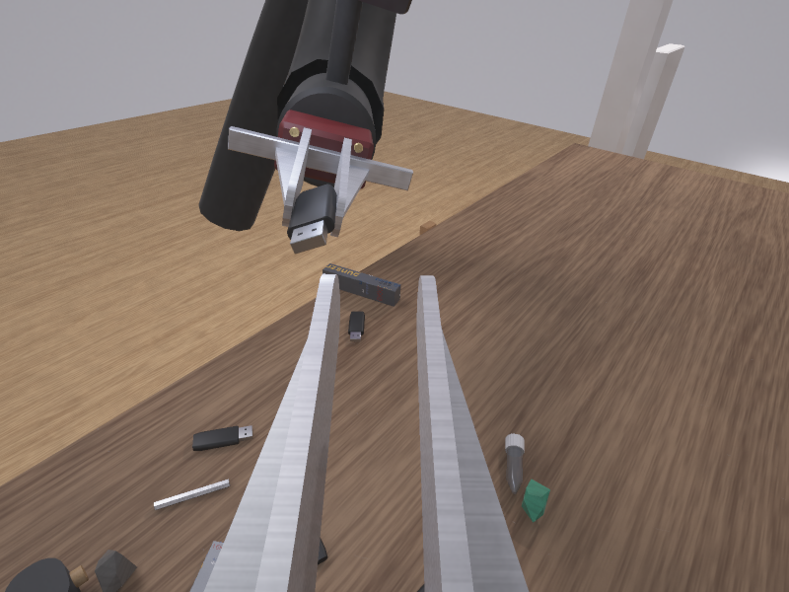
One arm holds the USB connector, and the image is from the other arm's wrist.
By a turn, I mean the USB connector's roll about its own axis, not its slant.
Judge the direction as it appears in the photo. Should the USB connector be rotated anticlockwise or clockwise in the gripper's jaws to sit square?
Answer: clockwise

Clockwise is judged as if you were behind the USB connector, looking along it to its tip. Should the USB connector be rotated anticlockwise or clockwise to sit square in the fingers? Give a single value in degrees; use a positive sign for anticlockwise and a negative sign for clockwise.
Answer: 30.8

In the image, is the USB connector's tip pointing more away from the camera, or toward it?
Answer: toward
